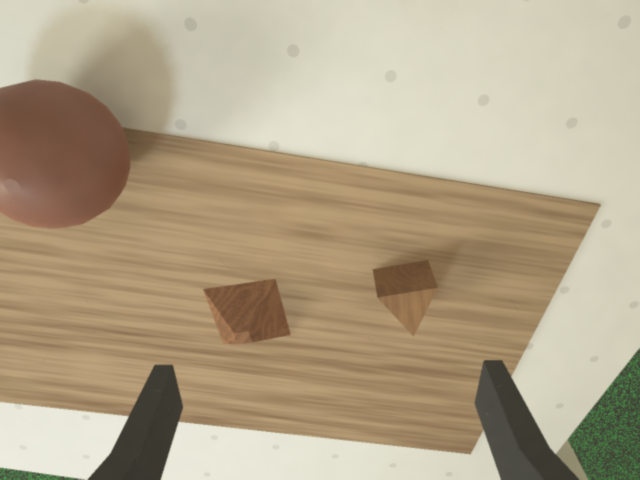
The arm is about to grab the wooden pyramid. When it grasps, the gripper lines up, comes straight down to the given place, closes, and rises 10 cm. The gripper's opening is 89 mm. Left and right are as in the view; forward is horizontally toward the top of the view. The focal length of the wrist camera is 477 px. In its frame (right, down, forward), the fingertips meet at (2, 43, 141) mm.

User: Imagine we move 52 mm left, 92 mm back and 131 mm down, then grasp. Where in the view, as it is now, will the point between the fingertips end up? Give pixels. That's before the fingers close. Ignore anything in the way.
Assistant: (241, 327)

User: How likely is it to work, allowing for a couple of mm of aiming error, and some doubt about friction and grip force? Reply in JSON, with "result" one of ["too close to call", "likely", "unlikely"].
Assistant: {"result": "unlikely"}
